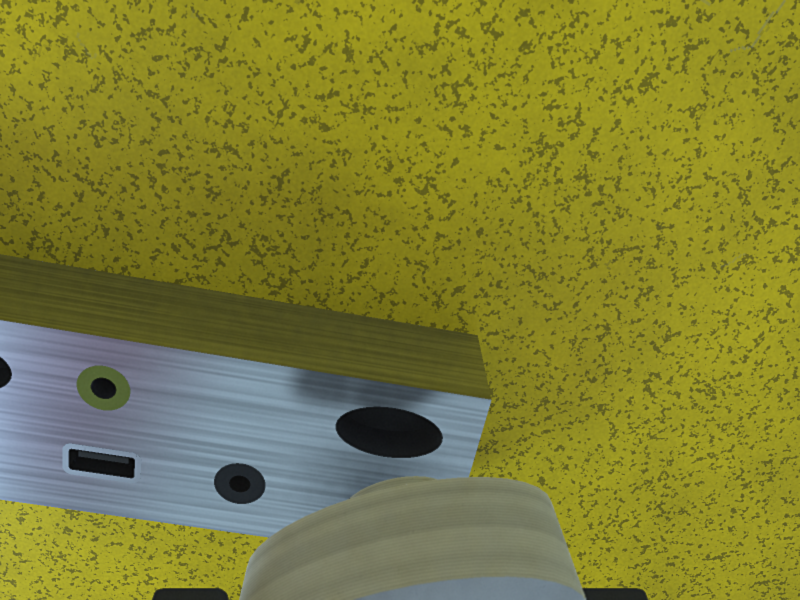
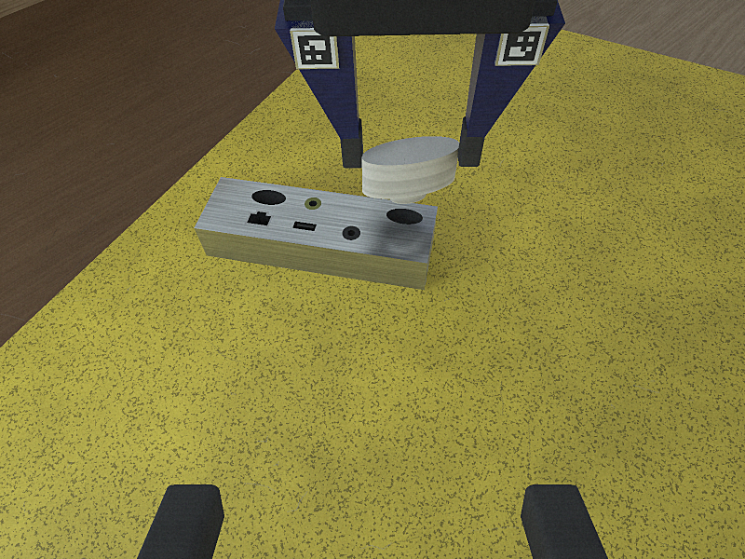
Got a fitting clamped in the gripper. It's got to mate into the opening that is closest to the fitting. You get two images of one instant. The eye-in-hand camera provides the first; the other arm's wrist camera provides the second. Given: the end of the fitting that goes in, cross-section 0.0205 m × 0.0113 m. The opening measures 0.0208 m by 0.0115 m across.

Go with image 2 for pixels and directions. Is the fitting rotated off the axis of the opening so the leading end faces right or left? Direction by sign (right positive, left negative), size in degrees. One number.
-1
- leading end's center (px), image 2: [408, 196]
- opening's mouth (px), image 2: [404, 216]
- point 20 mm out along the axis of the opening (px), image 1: [388, 504]
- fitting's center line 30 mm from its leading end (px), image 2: [411, 150]
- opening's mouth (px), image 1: [389, 432]
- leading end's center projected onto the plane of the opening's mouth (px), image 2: [406, 218]

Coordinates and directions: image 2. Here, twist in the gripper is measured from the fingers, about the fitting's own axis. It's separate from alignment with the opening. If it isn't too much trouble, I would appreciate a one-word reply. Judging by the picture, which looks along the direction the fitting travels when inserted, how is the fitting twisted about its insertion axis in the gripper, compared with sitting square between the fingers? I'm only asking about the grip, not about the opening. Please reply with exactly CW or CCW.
CCW

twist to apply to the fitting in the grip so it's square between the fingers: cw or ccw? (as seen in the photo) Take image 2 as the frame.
cw

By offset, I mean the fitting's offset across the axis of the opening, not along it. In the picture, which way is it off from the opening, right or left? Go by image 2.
right

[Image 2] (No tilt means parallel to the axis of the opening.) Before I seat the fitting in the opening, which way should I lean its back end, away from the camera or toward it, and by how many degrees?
Toward the camera, by 4 degrees.

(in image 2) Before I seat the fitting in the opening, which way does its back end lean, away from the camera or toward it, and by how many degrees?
Away from the camera, by 4 degrees.

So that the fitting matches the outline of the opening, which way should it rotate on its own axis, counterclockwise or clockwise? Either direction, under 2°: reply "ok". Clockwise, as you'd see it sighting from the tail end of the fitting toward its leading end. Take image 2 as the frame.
clockwise

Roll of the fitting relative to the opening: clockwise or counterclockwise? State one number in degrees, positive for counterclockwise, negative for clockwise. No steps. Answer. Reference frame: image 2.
26
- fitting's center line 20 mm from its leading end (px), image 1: [399, 592]
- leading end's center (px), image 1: [396, 505]
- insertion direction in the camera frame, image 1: [-0.01, -0.43, 0.90]
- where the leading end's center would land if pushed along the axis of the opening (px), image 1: [396, 441]
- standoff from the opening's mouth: 18 mm
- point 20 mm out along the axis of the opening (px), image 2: [405, 191]

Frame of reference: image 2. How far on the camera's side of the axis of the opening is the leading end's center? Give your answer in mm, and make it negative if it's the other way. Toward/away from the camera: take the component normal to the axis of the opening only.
2

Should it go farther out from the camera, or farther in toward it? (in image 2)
Farther out from the camera, 2 mm.

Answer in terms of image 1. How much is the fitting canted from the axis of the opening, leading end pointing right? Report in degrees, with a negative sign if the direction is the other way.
-1
